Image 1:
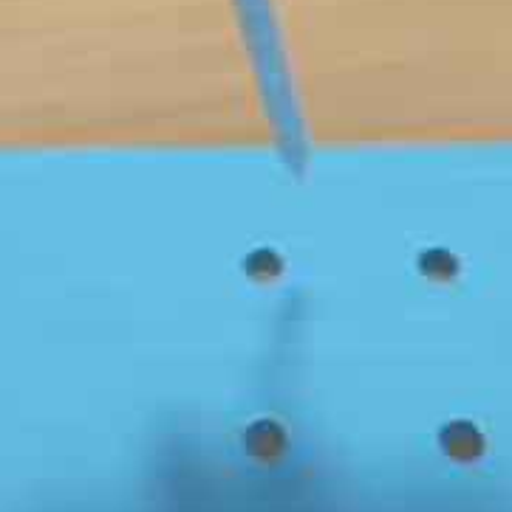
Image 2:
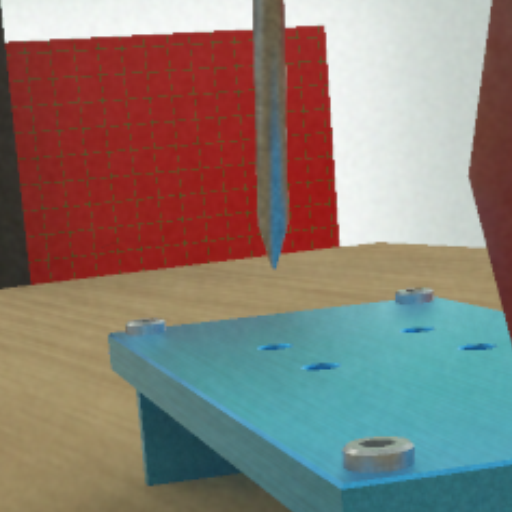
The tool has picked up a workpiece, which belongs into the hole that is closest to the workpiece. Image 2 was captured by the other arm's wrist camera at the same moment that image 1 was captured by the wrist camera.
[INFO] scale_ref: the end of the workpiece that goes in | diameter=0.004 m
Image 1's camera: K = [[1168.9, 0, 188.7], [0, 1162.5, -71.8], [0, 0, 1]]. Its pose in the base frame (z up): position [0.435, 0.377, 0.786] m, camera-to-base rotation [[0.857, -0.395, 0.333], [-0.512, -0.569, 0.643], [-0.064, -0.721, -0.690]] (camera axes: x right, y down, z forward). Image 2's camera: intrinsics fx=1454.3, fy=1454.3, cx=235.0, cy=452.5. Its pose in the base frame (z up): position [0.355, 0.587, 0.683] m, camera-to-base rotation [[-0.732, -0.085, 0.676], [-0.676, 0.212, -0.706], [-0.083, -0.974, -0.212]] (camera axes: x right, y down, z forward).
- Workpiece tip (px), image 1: (300, 177)
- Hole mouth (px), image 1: (262, 262)
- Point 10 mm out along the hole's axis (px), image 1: (261, 219)
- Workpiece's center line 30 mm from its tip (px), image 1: (256, 18)
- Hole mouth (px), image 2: (321, 366)
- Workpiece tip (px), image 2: (274, 268)
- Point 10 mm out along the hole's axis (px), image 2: (315, 289)
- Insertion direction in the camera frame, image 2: [0.08, 0.97, 0.21]
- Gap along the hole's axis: 12.9 mm
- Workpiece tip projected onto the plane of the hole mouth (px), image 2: (281, 365)
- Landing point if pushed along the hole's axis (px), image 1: (300, 235)

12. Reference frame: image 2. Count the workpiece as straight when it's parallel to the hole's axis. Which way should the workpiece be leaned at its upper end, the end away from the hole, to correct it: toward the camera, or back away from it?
Back away from it

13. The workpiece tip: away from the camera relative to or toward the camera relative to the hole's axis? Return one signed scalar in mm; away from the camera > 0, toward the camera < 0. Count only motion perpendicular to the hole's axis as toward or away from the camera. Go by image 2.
3.6

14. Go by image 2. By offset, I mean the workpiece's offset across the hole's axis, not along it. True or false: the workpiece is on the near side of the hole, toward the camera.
False

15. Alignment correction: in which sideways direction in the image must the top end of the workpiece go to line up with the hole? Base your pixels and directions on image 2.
Left

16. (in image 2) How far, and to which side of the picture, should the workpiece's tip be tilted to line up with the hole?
3° to the right

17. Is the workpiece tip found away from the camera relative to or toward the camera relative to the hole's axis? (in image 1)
Away
